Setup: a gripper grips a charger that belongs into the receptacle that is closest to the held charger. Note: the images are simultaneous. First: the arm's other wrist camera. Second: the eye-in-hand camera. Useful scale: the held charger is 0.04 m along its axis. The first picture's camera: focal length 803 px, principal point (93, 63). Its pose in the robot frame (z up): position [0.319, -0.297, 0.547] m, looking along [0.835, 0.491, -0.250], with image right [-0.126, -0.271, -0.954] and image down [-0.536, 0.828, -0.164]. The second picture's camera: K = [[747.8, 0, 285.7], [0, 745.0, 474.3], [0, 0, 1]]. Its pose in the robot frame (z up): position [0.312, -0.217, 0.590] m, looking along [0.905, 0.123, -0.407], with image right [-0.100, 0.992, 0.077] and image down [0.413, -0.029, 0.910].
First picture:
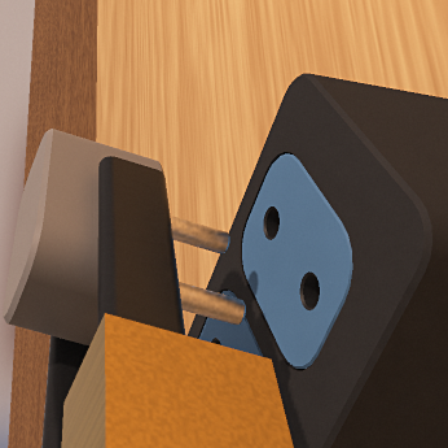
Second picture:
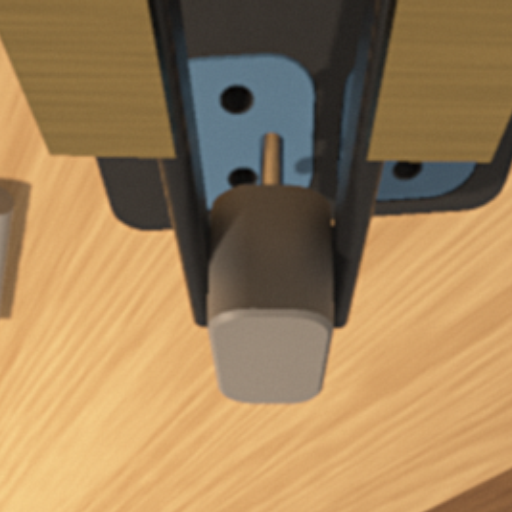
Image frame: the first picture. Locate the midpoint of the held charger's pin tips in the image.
(233, 276)
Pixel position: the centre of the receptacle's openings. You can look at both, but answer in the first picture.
(289, 255)
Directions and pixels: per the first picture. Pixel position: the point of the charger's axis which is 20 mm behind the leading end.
(130, 246)
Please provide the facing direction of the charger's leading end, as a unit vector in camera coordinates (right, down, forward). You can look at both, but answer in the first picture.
[0.94, 0.30, 0.13]
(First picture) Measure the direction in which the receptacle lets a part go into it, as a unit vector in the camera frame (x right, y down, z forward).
[0.95, 0.16, 0.25]
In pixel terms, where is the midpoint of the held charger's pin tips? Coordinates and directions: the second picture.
(271, 173)
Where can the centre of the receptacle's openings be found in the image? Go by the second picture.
(240, 141)
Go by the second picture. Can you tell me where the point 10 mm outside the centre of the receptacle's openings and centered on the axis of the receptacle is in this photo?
(242, 180)
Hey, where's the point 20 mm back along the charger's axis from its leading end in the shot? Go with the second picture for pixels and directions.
(271, 267)
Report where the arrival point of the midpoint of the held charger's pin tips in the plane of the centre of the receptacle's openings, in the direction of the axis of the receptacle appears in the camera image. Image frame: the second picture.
(268, 136)
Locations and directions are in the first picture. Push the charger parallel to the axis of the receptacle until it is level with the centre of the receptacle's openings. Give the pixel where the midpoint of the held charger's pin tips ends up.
(280, 281)
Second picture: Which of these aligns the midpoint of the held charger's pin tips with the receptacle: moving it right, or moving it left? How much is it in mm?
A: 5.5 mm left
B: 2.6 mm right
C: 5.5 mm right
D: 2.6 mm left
A
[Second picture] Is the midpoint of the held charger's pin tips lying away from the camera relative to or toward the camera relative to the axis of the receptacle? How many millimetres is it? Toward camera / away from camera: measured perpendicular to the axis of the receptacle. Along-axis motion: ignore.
0.7 mm toward
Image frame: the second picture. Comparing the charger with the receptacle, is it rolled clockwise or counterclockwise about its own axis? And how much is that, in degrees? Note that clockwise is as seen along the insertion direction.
1° clockwise
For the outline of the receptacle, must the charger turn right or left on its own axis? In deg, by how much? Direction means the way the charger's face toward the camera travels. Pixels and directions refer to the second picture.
1° left
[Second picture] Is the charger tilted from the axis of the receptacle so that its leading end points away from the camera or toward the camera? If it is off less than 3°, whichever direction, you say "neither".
Toward
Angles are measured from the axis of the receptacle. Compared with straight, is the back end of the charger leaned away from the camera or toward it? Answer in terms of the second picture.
Away from the camera
